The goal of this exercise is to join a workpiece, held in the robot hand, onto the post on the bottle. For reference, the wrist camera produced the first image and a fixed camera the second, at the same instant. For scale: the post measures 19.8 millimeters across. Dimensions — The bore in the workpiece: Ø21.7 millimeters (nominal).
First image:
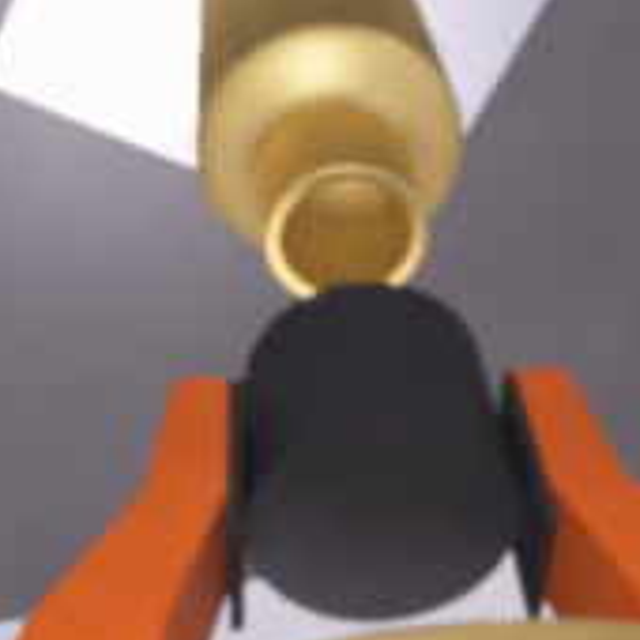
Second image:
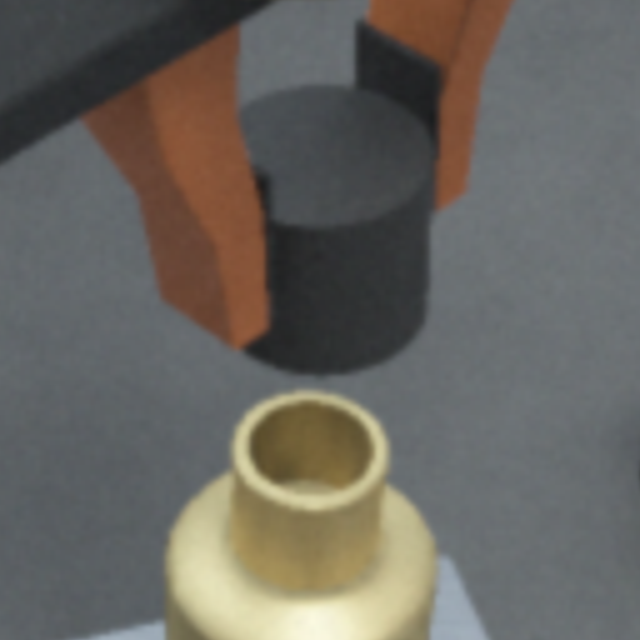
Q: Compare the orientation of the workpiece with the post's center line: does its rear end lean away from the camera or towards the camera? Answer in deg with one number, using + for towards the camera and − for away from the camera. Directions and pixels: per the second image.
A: -2
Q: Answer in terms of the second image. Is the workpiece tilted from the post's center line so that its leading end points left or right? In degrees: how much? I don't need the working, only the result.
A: 4 degrees right
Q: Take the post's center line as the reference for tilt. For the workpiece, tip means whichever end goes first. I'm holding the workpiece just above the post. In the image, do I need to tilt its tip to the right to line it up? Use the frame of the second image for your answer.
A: No
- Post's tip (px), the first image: (346, 239)
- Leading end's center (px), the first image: (363, 382)
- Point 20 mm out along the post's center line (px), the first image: (363, 340)
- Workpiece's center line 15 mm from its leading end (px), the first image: (376, 475)
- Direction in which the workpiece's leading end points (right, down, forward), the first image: [0.01, -0.39, 0.92]
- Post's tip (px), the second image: (310, 447)
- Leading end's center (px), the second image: (322, 304)
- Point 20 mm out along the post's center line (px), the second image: (319, 335)
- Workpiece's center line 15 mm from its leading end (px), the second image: (321, 205)
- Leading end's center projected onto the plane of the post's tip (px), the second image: (311, 452)
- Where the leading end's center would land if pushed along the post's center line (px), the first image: (341, 244)
